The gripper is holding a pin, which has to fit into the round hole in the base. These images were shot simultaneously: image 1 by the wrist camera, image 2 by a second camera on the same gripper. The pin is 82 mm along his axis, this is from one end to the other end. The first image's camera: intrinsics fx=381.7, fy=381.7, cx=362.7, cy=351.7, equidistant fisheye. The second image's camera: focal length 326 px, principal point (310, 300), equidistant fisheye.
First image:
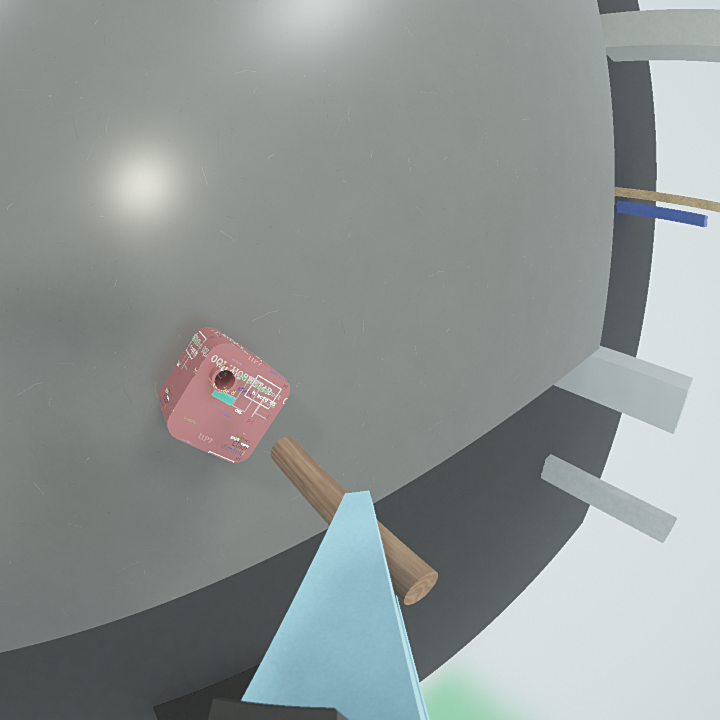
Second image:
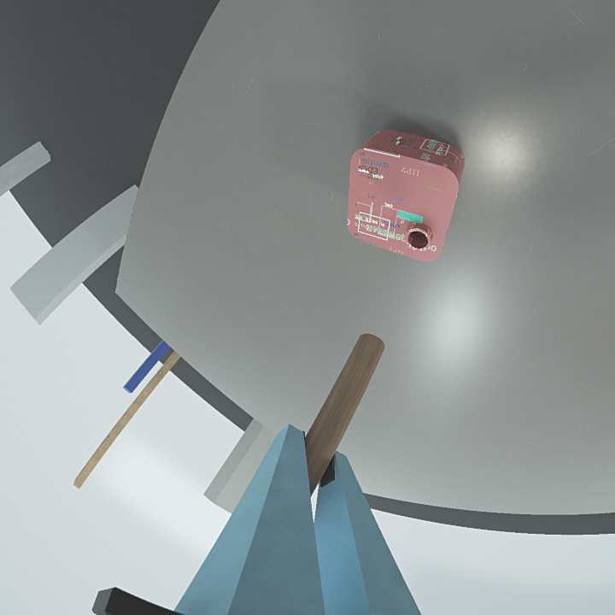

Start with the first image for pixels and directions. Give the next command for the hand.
It's lined up and straight, so guide it straight in.
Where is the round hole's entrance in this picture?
(224, 380)
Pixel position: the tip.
(284, 450)
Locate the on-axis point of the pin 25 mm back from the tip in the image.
(314, 483)
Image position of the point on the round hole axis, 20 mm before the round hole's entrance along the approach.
(235, 393)
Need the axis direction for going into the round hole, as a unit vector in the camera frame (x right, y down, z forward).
[-0.59, -0.29, 0.76]
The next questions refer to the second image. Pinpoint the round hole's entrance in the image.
(417, 240)
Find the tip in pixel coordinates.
(371, 343)
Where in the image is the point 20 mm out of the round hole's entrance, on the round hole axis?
(409, 258)
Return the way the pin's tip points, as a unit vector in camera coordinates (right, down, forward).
[0.46, -0.67, 0.58]
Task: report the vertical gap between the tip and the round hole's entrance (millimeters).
83.2
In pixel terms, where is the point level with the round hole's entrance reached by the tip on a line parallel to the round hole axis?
(417, 240)
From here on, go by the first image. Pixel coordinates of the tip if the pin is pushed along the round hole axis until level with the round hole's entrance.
(225, 380)
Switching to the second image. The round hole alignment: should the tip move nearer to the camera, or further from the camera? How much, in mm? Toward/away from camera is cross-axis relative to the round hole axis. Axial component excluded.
0.1 mm nearer
